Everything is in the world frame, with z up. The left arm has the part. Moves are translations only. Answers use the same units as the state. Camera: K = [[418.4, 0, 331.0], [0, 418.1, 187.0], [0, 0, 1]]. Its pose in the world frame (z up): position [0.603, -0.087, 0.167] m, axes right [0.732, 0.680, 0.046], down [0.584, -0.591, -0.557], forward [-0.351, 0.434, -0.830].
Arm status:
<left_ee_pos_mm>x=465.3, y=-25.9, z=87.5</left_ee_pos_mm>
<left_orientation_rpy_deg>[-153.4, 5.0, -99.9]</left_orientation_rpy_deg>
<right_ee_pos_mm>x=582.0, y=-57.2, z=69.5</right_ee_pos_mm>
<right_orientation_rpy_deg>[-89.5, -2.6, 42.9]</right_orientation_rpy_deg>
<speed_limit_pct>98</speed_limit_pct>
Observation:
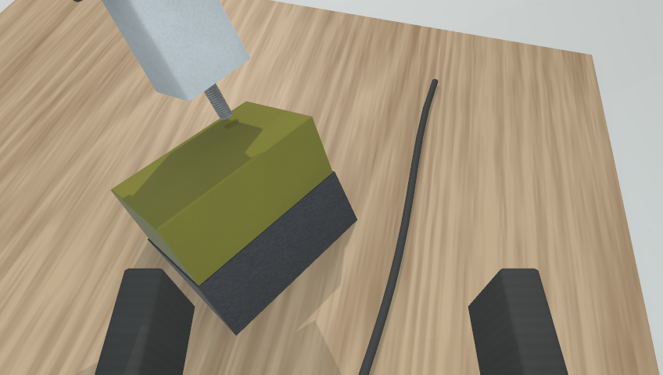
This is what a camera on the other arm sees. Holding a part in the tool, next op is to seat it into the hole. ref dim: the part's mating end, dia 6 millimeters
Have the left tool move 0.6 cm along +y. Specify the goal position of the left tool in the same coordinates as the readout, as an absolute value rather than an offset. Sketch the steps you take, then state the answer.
Now at x=465.3, y=-25.9, z=87.5
Move by x=0.0, y=6.0, z=0.0
x: 465.3 + 0.0 = 465.3
y: -25.9 + 6.0 = -19.9
z: 87.5 + 0.0 = 87.5
So: x=465.3, y=-19.9, z=87.5
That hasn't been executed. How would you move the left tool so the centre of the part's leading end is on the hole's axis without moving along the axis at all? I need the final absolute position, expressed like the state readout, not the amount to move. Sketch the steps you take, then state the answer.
Now at x=465.3, y=-25.9, z=87.5
Move by x=0.1, y=0.2, z=0.1
x: 465.3 + 0.1 = 465.4
y: -25.9 + 0.2 = -25.7
z: 87.5 + 0.1 = 87.6
So: x=465.4, y=-25.7, z=87.6
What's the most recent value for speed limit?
98%
